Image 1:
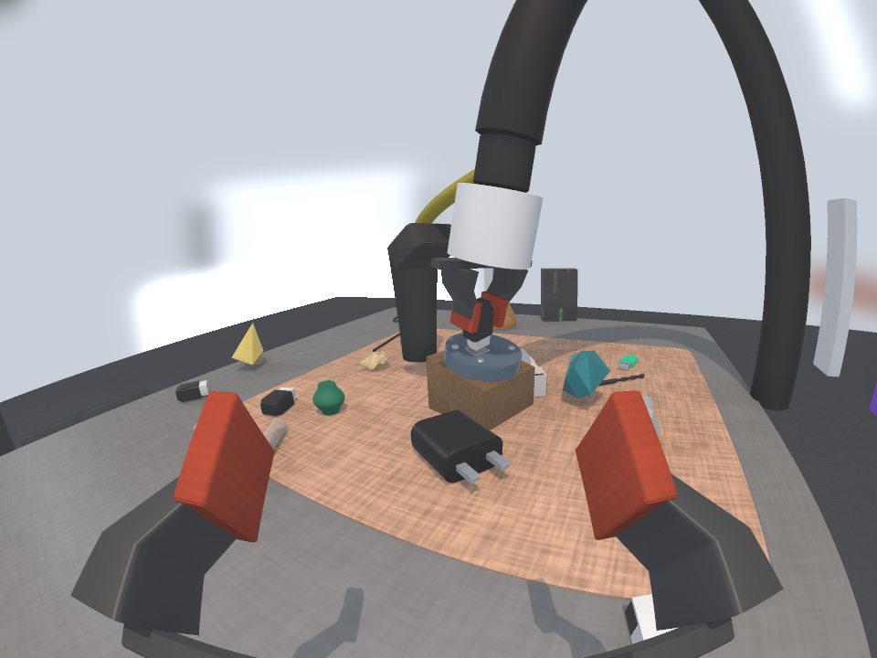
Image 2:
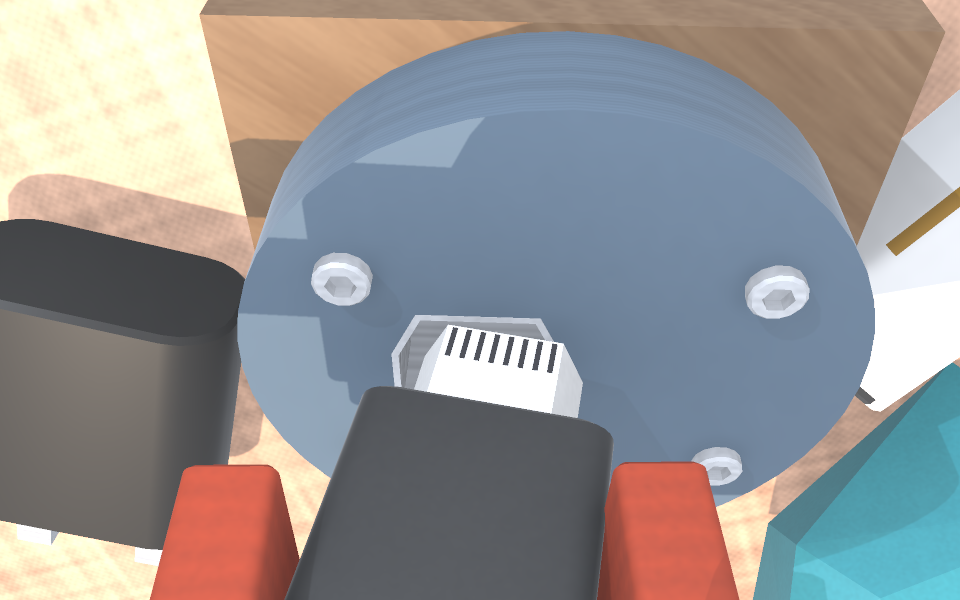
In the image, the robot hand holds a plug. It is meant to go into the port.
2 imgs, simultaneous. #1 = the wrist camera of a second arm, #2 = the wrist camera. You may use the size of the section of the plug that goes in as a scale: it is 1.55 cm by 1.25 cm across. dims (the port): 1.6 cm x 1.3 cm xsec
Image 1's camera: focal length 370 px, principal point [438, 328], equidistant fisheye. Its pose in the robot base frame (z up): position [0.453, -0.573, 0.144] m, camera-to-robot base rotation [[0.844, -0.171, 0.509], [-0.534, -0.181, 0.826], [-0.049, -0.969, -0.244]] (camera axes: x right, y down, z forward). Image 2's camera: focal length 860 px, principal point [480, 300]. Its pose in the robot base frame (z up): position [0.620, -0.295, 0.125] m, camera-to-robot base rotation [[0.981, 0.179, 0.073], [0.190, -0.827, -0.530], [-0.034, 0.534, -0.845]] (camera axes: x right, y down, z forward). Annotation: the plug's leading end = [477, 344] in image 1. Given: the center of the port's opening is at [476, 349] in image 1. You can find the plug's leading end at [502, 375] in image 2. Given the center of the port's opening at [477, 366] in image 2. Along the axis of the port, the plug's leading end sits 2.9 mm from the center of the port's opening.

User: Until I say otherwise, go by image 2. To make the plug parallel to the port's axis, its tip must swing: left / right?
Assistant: Left

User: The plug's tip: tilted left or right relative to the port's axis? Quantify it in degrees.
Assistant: Right, 9 deg

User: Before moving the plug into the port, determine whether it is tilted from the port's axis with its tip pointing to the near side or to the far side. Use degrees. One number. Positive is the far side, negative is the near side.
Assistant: 0

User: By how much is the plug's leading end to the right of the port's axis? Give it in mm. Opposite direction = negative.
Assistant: 3

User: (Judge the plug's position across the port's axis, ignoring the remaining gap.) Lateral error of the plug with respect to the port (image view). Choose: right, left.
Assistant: Right

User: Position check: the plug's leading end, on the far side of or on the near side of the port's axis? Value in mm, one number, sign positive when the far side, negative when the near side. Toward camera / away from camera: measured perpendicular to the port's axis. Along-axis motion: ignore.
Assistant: -2

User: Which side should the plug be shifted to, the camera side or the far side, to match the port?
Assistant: The far side, 2 mm.
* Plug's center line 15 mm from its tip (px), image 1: [478, 328]
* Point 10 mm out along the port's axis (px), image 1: [478, 338]
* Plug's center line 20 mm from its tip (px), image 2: [459, 559]
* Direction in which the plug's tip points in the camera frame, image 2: [0.20, -0.69, 0.70]
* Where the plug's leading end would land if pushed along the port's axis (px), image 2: [503, 353]
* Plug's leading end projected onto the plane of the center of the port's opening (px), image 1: [477, 347]

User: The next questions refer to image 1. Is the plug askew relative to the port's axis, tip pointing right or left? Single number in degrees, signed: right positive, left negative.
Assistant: 6

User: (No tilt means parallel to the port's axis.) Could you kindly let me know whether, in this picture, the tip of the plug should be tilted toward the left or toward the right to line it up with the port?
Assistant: The tip should be tilted toward the left.

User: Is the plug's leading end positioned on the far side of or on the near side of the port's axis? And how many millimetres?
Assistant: Far side, 3 mm

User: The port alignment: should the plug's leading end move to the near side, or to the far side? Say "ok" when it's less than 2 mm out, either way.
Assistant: Near side
